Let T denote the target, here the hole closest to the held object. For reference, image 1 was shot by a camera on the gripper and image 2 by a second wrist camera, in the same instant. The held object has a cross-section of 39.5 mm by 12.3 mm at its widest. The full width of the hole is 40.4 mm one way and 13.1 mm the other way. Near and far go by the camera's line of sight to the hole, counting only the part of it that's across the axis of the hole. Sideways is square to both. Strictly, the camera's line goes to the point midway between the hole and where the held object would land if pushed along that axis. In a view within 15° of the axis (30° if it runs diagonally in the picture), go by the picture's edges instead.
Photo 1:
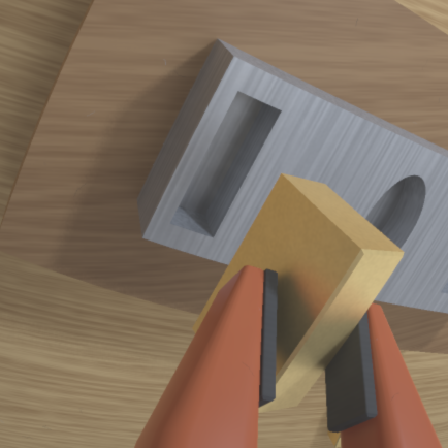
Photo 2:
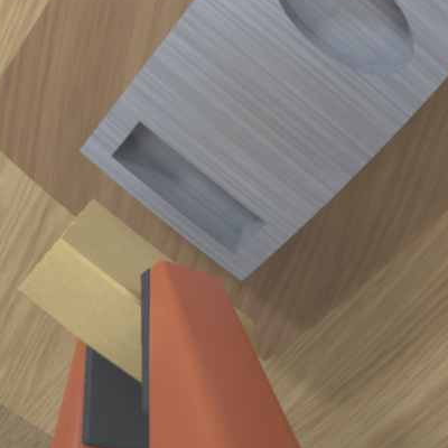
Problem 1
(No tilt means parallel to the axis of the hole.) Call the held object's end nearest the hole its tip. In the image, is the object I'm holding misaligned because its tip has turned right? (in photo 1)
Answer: No

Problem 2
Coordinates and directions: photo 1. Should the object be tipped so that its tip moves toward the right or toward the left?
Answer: Its tip should move toward the right.

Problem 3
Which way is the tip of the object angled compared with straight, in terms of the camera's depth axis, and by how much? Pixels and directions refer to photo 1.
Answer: Toward the camera, 14°

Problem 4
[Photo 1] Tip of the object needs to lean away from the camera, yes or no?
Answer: Yes

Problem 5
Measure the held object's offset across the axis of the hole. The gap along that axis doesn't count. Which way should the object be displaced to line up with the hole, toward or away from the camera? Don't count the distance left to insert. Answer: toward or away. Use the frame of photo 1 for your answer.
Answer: toward

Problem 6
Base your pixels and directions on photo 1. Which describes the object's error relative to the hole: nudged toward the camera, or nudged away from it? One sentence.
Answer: It's nudged away from the camera.

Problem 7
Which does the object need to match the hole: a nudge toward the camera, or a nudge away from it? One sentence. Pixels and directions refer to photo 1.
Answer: It needs a nudge toward the camera.

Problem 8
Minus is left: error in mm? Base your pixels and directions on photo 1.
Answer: -2.8 mm

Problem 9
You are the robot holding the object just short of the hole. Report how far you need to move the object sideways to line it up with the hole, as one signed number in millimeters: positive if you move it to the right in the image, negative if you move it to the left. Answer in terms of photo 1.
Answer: +2.8 mm
